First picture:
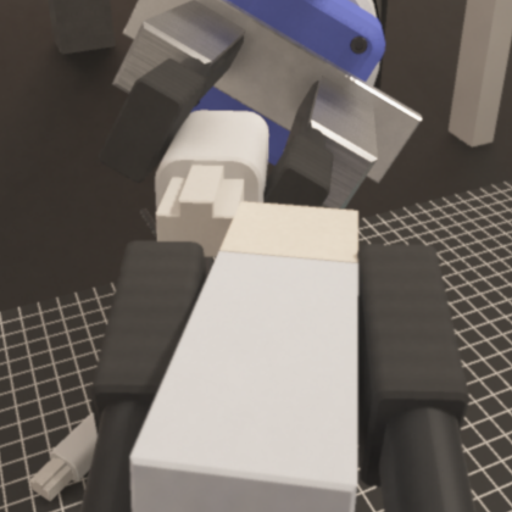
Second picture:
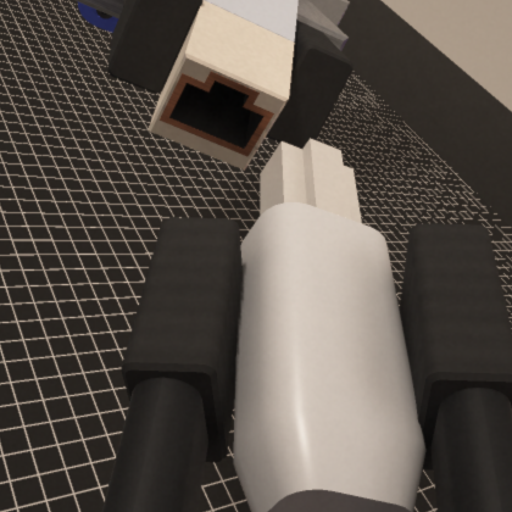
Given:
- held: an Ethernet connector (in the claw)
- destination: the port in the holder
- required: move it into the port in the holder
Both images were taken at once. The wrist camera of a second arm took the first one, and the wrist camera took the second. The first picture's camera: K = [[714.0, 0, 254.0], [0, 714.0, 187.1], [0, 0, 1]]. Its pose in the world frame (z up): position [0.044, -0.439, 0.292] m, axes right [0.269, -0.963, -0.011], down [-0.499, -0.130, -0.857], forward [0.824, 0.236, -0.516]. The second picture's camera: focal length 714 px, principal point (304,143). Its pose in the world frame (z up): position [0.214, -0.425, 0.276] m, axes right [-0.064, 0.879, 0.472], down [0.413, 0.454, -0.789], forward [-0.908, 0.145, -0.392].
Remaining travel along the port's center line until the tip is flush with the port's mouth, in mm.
3.4 mm
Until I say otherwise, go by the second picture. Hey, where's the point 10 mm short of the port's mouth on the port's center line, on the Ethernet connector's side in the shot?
(206,161)
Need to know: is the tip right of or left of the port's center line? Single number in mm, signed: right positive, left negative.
13.8
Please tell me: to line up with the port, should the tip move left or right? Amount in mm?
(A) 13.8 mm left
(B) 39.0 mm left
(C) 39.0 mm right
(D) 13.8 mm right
A
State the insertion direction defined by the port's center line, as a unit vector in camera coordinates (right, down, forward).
[0.04, -0.62, 0.79]
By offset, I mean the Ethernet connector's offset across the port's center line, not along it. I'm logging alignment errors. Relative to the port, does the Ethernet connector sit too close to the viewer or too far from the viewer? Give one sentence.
It sits too far from the viewer.
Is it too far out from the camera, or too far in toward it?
Too far out from the camera, 4.7 mm.
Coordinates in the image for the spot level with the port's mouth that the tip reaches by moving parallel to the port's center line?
(307,155)
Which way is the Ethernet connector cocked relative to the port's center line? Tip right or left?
Left
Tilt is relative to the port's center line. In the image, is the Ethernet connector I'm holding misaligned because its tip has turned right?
No
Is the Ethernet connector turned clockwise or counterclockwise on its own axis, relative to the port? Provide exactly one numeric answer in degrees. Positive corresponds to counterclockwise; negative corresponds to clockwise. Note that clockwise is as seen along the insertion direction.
-1
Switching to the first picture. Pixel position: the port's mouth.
(296,255)
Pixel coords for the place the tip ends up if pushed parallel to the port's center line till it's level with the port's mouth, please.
(191,246)
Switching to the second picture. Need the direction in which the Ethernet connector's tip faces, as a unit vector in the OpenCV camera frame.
[-0.05, -0.63, 0.78]
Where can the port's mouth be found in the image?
(216,116)
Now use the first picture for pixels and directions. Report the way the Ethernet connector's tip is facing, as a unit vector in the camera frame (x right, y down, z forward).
[-0.05, 0.37, -0.93]
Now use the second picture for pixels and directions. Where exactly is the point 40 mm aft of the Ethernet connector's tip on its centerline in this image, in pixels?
(327,431)
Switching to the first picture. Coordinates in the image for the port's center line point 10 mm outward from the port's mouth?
(301,227)
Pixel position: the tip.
(196,236)
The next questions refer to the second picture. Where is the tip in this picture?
(306,170)
